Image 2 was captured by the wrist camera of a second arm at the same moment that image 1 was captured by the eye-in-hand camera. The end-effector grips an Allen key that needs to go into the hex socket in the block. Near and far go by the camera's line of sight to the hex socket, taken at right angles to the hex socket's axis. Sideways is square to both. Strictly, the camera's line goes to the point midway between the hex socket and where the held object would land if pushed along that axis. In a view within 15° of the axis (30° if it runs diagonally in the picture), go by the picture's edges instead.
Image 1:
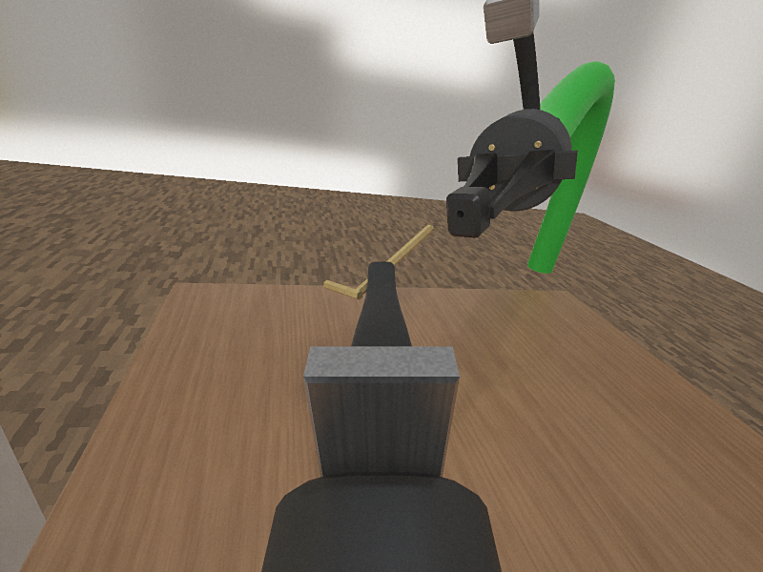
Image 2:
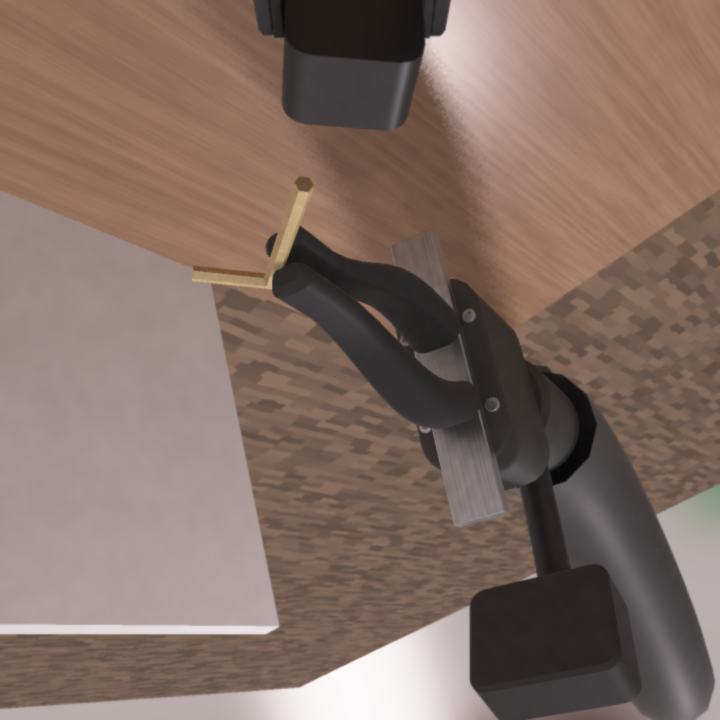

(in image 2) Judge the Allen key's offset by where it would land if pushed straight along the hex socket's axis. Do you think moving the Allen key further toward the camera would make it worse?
Yes
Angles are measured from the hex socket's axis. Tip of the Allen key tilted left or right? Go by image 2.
Right
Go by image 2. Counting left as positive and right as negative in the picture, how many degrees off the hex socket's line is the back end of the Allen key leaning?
7°
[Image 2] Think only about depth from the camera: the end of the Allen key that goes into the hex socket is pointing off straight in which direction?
Toward the camera
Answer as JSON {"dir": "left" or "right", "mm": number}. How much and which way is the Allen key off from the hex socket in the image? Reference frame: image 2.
{"dir": "left", "mm": 4.4}
